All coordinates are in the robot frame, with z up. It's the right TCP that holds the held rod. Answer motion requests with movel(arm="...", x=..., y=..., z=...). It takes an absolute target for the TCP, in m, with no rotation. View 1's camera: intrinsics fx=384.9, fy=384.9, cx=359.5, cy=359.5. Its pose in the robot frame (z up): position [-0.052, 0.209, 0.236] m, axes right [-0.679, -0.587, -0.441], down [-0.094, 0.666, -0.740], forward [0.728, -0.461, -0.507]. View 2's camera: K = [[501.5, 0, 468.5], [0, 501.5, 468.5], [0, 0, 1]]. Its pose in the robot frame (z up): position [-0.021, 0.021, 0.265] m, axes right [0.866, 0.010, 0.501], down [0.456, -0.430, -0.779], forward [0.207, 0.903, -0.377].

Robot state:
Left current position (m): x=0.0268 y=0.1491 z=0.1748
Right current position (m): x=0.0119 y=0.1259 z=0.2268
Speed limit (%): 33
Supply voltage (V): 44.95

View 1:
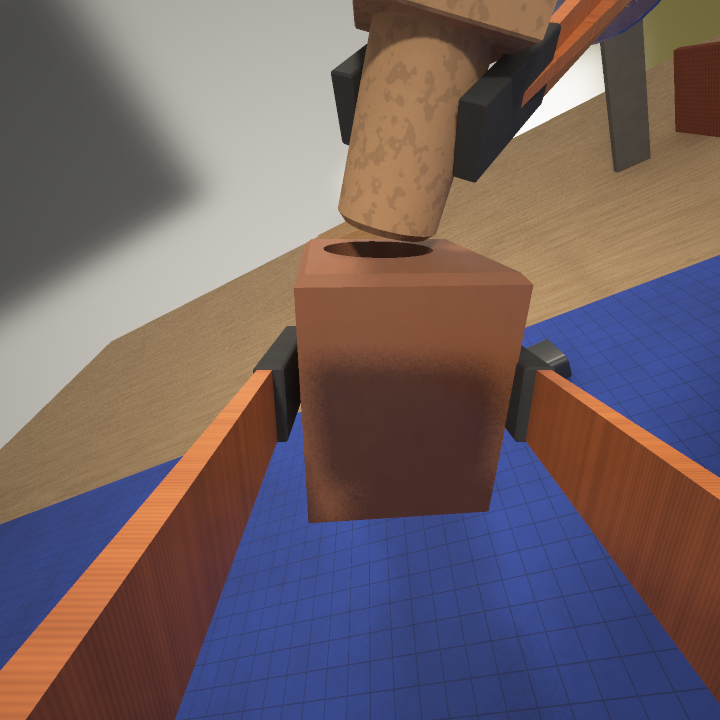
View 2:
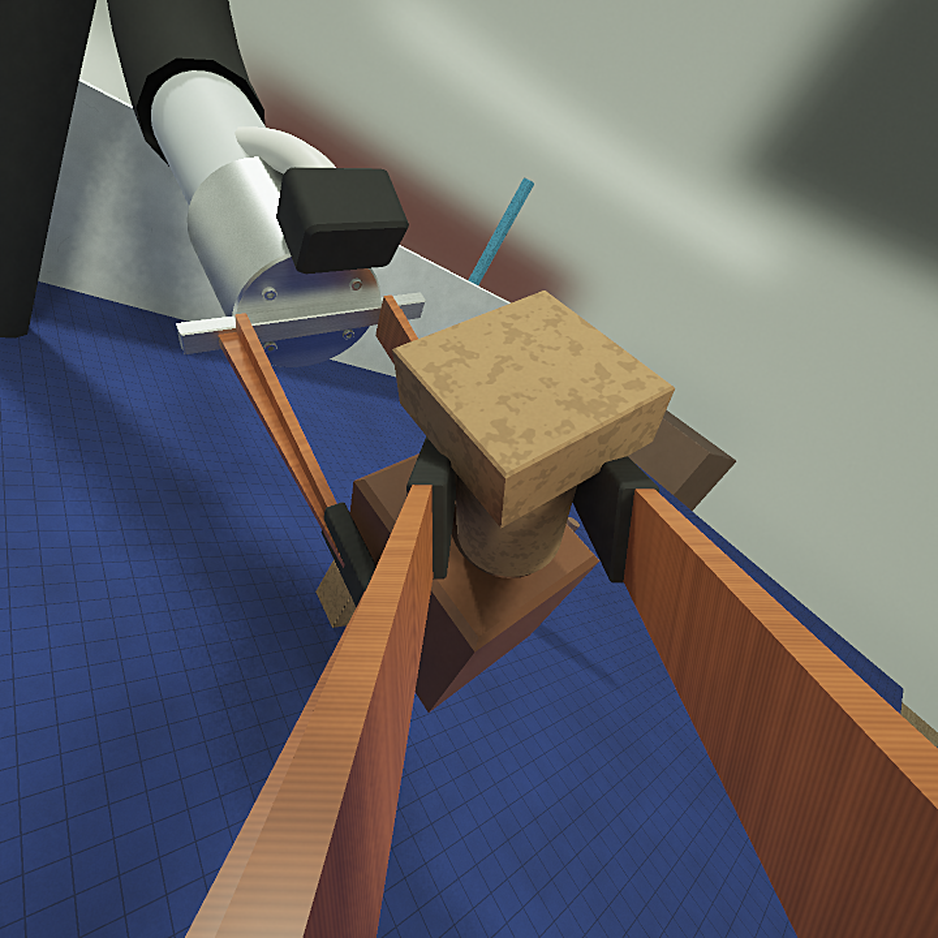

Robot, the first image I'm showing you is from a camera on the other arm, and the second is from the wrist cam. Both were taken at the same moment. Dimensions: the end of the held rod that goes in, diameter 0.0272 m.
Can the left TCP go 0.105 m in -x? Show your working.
Now at x=0.0268 y=0.1491 z=0.1748
Move by x=-0.1050 y=0.0000 z=0.0000
x: 0.0268 - 0.1050 = -0.0782
y: 0.1491 + 0.0000 = 0.1491
z: 0.1748 + 0.0000 = 0.1748
Final answer: movel(arm="left", x=-0.0782, y=0.1491, z=0.1748)
